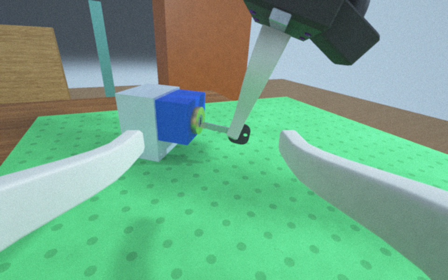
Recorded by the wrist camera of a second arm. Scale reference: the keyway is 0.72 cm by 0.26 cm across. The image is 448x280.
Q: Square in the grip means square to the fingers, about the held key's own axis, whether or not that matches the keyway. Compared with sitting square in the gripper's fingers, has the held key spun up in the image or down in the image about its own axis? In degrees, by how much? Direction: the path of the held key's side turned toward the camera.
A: Unclear from this view: somewhere between 57° up and 8° down. A closer look or another angle would help.

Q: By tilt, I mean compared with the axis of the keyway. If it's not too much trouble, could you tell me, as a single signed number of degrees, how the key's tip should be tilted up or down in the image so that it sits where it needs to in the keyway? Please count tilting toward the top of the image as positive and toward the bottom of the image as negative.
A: -4°

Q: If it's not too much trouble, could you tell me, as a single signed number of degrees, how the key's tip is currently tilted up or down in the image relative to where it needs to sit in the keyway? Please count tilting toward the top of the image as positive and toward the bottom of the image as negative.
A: +4°

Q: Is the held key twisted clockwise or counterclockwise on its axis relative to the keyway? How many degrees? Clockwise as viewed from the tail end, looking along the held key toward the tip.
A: Unclear from this view: somewhere between 56° clockwise and 9° counterclockwise. I'd look again from closer, or from another side.

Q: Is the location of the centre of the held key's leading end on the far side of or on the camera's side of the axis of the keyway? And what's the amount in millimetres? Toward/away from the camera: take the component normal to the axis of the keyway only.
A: Hard to tell from this view: probably between 5.0 mm to the camera's side and 8.0 mm to the far side. A closer look or another angle would help.

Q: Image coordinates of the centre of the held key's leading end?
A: (200, 125)

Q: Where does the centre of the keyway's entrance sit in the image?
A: (200, 120)

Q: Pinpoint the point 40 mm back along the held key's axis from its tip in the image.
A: (240, 133)

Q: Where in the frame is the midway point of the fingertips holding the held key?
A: (232, 135)

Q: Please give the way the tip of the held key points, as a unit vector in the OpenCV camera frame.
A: [-0.97, -0.22, 0.10]

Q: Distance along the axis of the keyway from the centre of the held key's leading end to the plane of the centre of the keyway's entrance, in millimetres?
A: 0.3 mm

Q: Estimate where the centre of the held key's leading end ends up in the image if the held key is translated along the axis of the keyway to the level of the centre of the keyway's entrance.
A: (200, 124)
